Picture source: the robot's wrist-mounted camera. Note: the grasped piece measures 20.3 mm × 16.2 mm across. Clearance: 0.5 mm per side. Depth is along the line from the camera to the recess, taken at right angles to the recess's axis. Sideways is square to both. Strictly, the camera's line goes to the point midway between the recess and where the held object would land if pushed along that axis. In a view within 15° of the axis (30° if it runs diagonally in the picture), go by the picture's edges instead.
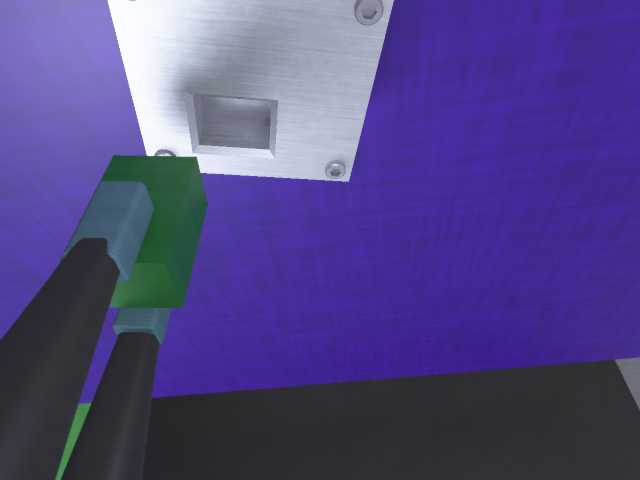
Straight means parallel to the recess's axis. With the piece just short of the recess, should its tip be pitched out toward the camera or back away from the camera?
Out toward the camera
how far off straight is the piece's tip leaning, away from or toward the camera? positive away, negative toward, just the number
+2°
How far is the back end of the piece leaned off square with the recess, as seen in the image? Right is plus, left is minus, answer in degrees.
-3°
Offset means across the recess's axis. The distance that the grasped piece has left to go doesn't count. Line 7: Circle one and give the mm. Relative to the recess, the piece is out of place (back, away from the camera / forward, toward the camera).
Back, away from the camera, 6.3 mm
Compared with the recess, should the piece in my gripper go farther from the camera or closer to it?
It should go closer to the camera.
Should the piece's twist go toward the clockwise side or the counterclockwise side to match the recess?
clockwise
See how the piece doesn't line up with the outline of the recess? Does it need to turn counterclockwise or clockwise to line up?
clockwise
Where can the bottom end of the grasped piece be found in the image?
(163, 180)
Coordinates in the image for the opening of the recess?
(232, 128)
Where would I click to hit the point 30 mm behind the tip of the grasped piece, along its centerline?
(130, 274)
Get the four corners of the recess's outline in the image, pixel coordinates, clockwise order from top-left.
(191, 99), (271, 105), (269, 153), (198, 148)
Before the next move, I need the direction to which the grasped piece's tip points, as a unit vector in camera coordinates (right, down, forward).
[0.00, -0.76, 0.65]
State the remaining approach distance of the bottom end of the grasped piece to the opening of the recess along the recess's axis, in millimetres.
20.3 mm
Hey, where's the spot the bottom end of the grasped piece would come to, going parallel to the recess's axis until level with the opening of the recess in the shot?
(176, 131)
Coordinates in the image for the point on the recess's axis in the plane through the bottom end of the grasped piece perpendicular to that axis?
(226, 177)
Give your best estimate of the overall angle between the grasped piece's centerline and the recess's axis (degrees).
4°
